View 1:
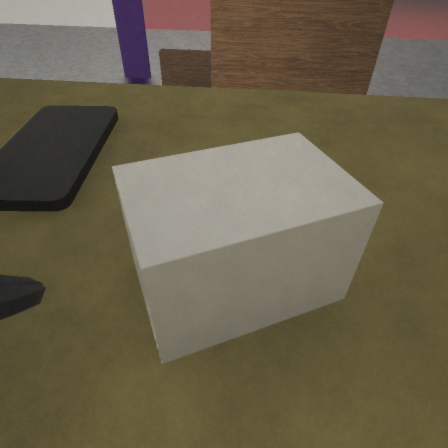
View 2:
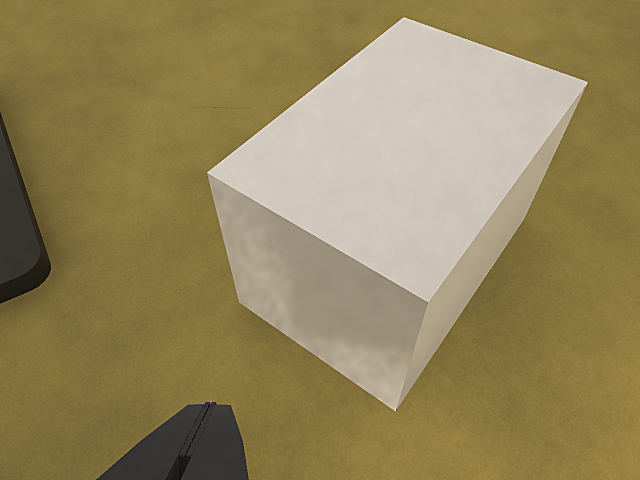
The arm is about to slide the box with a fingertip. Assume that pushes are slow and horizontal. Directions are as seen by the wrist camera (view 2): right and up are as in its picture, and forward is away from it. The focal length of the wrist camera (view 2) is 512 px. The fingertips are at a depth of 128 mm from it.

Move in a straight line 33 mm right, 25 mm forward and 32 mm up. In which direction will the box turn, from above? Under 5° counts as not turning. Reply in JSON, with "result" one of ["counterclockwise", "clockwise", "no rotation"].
{"result": "no rotation"}

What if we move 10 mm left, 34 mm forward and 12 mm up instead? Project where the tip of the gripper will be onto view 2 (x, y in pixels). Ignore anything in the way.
(200, 341)

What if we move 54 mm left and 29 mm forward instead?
(57, 382)

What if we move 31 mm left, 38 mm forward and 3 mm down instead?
(139, 384)

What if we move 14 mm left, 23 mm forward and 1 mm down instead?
(180, 392)

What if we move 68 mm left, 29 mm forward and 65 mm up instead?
(11, 172)

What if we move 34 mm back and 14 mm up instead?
(172, 399)
